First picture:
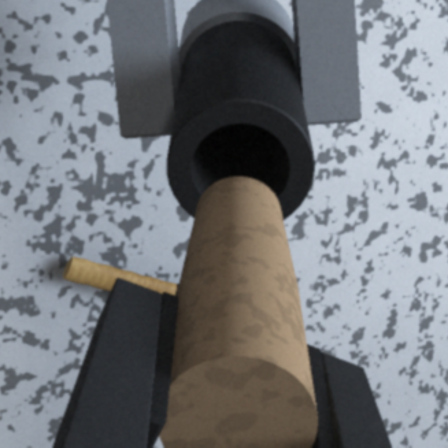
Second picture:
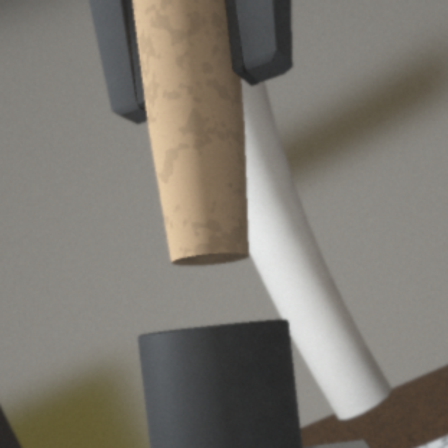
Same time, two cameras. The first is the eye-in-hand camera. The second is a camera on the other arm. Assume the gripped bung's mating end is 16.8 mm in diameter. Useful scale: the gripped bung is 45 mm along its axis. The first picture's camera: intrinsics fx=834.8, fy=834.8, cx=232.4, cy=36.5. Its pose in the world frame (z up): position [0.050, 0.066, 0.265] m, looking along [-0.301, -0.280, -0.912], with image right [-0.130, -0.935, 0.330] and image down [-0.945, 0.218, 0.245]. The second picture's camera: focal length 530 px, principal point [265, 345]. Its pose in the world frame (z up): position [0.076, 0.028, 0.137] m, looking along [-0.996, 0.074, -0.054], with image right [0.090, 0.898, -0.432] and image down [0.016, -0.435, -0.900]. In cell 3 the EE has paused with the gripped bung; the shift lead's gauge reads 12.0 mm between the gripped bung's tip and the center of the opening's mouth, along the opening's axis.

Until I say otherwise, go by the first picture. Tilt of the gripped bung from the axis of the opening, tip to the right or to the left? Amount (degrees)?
Right, 1 deg
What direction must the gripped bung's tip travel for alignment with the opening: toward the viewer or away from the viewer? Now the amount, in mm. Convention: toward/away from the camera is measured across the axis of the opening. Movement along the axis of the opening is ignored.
Toward, 2.2 mm
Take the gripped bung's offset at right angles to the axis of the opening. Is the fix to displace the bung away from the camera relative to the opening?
No
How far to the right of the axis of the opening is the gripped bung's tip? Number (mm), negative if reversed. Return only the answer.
-0.5
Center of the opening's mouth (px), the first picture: [240, 168]
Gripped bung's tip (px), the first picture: [238, 215]
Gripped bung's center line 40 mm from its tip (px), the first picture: [237, 389]
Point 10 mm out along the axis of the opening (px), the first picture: [241, 196]
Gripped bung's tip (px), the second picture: [210, 259]
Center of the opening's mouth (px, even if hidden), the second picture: [214, 327]
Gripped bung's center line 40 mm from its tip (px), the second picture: [187, 32]
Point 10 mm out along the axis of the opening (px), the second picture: [207, 269]
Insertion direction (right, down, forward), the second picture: [0.11, 0.99, 0.02]
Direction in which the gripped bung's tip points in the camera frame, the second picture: [0.10, 0.99, 0.02]
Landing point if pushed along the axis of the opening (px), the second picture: [218, 327]
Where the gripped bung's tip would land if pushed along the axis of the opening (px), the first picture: [238, 180]
